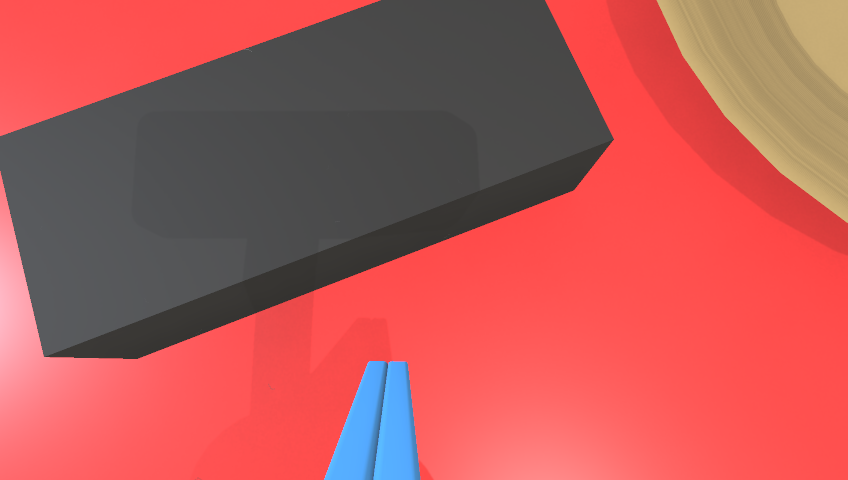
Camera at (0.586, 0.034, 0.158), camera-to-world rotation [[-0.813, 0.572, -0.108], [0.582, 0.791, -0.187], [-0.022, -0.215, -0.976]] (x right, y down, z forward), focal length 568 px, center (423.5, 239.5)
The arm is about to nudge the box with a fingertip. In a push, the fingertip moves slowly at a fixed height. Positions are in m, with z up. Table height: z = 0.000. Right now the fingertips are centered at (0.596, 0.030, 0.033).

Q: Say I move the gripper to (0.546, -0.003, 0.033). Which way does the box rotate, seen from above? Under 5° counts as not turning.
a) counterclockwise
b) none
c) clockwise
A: a

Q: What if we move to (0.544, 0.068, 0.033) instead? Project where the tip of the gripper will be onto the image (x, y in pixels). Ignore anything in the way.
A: (692, 379)

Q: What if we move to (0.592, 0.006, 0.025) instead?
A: (345, 285)

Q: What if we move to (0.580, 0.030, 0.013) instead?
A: (446, 341)

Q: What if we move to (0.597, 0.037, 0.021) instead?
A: (405, 408)
